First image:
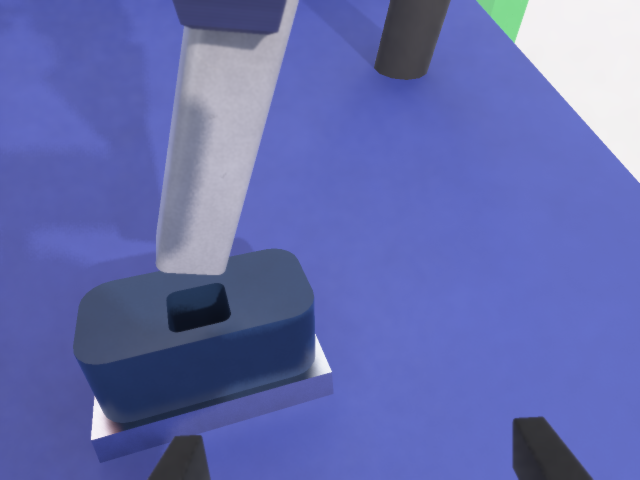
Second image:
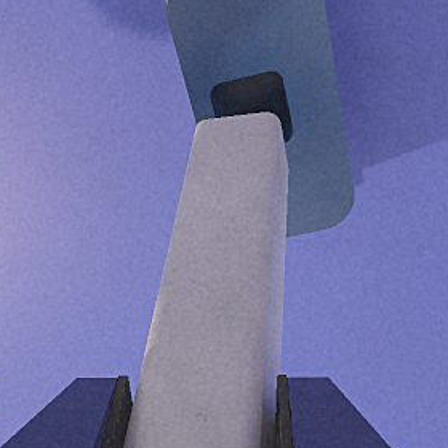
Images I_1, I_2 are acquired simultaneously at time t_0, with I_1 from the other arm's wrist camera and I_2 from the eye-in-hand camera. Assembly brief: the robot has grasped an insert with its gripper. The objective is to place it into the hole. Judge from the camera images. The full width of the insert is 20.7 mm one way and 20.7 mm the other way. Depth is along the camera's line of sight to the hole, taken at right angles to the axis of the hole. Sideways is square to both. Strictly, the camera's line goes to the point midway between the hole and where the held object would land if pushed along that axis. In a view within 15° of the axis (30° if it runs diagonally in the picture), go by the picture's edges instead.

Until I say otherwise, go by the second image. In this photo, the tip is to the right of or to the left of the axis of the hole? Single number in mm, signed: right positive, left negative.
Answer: -2.6
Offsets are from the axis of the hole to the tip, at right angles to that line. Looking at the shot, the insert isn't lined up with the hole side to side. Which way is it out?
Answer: Left
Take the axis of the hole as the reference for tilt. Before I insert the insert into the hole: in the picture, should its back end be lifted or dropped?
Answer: Lifted
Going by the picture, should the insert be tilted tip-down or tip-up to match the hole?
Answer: tip-down
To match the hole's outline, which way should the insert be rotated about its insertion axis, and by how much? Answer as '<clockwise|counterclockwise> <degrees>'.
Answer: counterclockwise 3
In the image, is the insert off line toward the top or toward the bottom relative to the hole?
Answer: Toward the bottom
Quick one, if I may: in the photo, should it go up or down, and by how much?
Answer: Up, 2.5 mm
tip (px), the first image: [190, 250]
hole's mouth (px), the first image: [197, 306]
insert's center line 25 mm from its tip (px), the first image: [203, 185]
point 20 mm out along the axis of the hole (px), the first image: [187, 261]
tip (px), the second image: [243, 151]
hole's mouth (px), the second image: [252, 113]
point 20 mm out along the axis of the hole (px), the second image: [253, 134]
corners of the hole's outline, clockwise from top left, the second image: [207, 86], [281, 68], [295, 140], [225, 156]
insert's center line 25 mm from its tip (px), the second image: [234, 220]
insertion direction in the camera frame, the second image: [0.01, -0.47, 0.88]
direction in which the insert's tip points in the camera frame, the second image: [0.08, -0.72, 0.68]
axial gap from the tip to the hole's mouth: 26.4 mm
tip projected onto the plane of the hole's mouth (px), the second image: [243, 122]
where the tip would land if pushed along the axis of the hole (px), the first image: [204, 310]
